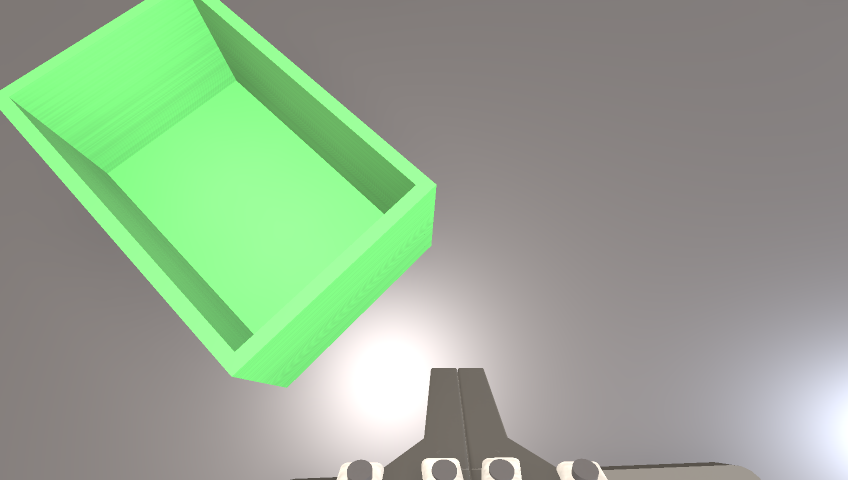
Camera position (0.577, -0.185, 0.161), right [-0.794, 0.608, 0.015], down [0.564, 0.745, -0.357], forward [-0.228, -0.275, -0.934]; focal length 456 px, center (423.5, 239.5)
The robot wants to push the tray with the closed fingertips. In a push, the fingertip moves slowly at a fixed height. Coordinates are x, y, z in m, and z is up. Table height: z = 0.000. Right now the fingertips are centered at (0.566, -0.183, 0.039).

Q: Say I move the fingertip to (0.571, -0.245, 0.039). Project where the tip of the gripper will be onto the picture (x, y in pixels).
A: (307, 223)

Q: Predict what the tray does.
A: It slides along with almost no turn.
